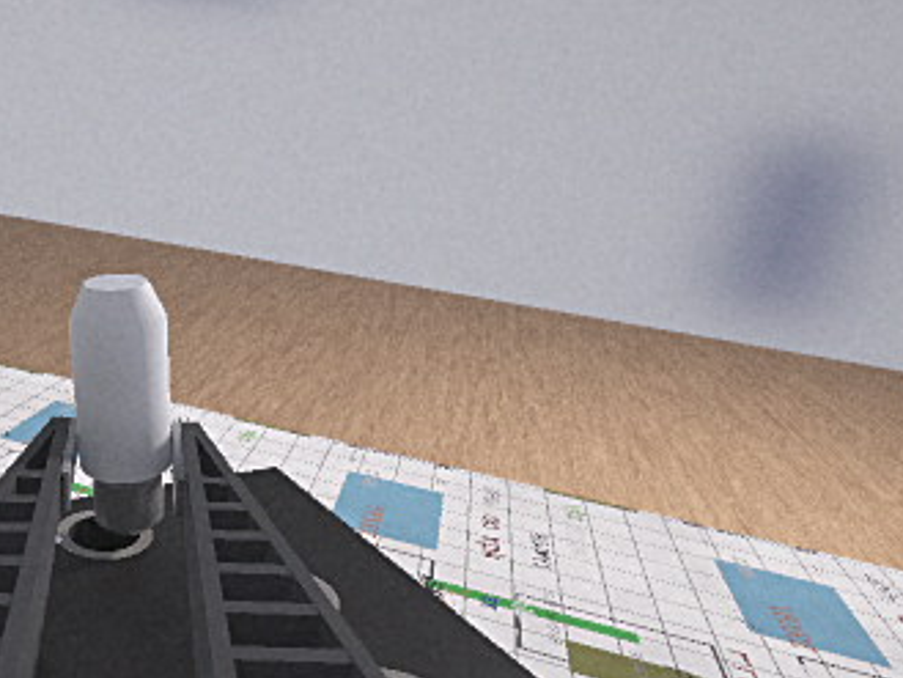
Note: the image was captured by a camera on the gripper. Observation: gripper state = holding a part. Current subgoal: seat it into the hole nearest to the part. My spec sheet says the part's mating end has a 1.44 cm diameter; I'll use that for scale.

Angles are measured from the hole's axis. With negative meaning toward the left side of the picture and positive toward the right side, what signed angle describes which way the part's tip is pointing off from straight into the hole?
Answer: +5.0°

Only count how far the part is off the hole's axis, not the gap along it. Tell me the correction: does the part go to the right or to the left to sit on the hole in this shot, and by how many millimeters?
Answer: To the left, 5.2 millimeters
